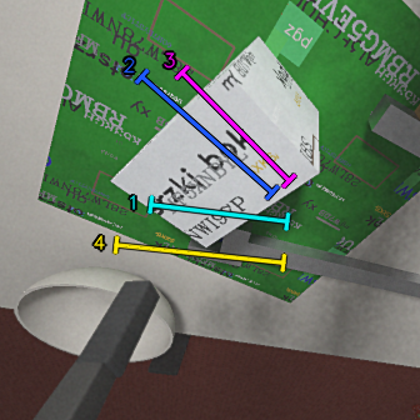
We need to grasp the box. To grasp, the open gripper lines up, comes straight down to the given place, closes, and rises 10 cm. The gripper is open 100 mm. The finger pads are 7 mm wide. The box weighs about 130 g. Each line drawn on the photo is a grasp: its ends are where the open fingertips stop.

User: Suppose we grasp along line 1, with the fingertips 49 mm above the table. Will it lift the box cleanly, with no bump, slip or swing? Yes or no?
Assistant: No
